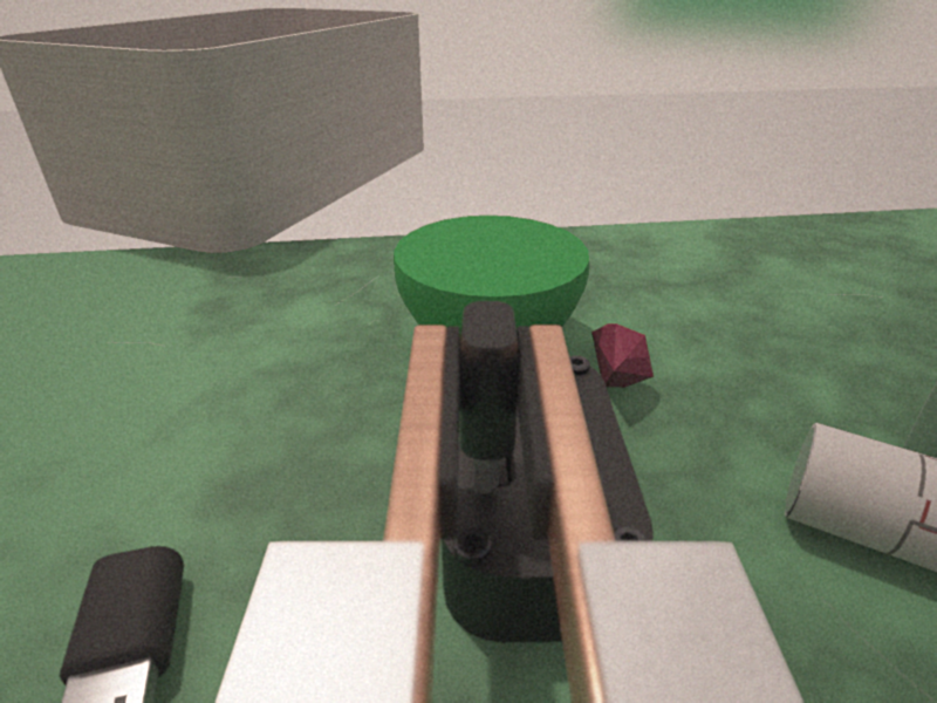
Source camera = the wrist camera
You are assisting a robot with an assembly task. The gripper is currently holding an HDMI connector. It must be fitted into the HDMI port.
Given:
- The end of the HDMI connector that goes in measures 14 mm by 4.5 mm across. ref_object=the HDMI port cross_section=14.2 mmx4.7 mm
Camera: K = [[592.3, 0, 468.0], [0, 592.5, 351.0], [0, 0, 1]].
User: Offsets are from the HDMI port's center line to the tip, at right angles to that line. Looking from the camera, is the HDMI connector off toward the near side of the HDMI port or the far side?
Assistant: Near side
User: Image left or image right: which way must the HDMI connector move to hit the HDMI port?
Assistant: Image right
